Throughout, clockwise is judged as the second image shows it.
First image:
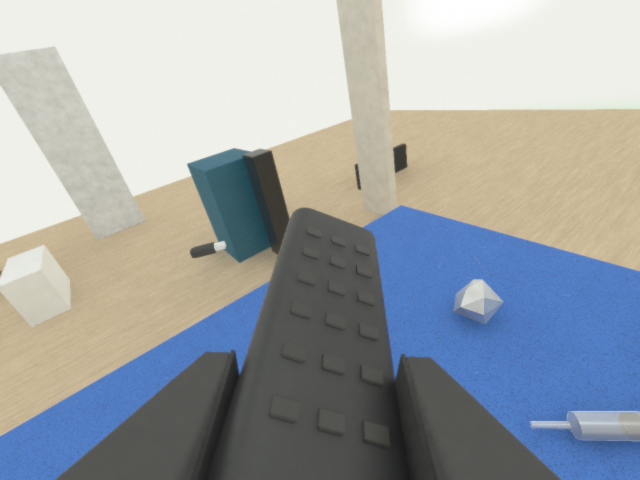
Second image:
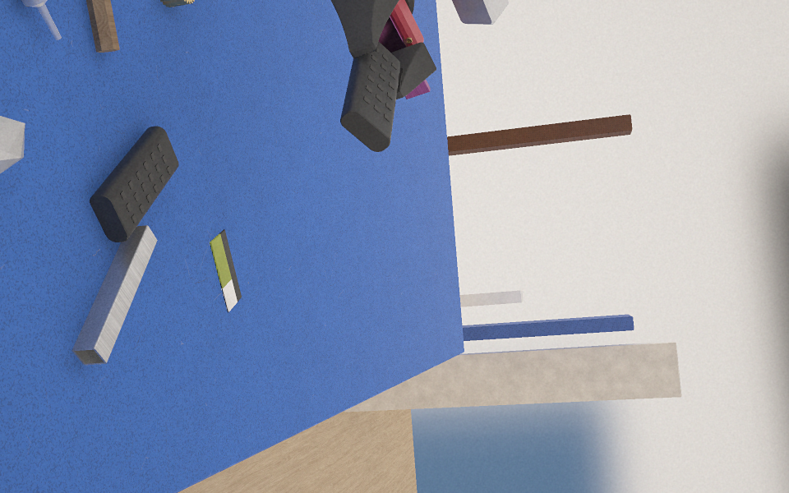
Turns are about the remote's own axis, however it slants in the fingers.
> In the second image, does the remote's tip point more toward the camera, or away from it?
Toward
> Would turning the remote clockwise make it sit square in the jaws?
Yes
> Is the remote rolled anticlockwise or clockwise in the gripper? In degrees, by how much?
Anticlockwise, 19.8°
